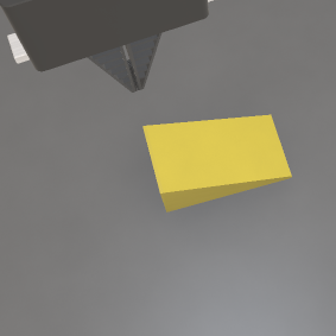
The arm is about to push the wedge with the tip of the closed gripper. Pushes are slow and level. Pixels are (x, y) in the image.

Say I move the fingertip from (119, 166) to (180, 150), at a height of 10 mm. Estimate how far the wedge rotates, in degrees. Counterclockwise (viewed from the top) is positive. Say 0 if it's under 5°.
-10
